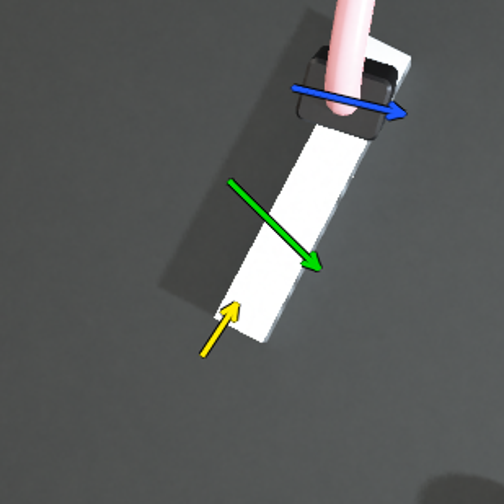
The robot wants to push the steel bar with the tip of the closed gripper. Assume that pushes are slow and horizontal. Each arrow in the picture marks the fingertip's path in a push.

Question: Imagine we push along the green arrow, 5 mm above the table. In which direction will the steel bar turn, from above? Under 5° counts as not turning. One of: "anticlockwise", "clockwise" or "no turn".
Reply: anticlockwise
